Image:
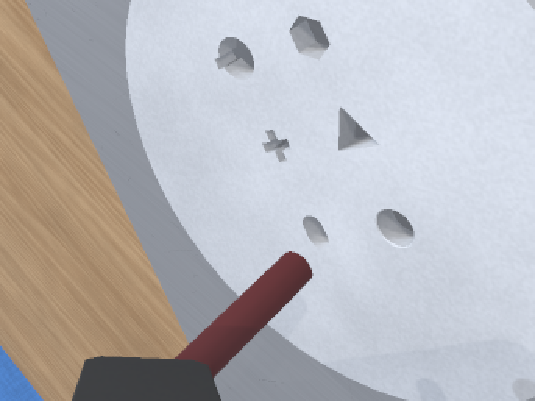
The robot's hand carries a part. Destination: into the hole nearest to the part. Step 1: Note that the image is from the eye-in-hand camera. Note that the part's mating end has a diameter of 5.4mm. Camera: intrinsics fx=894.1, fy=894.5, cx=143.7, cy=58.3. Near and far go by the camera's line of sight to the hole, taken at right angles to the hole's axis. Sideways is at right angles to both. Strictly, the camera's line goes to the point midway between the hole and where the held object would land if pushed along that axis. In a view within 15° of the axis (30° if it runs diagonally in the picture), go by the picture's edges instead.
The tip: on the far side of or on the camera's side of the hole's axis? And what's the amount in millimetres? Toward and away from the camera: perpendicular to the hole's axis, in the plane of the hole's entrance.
far side, 1.7 mm
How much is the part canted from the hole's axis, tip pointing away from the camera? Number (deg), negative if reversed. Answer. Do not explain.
0
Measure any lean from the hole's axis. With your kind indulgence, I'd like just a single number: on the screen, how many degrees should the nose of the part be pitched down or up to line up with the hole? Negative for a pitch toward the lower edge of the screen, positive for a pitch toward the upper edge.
-2°
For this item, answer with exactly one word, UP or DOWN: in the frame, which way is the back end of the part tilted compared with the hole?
DOWN
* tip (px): (297, 266)
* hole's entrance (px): (394, 228)
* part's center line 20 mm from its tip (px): (215, 347)
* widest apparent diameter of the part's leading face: 37 px
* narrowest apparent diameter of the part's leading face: 21 px
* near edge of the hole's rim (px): (405, 219)
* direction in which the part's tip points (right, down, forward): [0.67, -0.42, 0.61]
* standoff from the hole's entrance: 18.5 mm
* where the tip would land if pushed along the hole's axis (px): (364, 207)
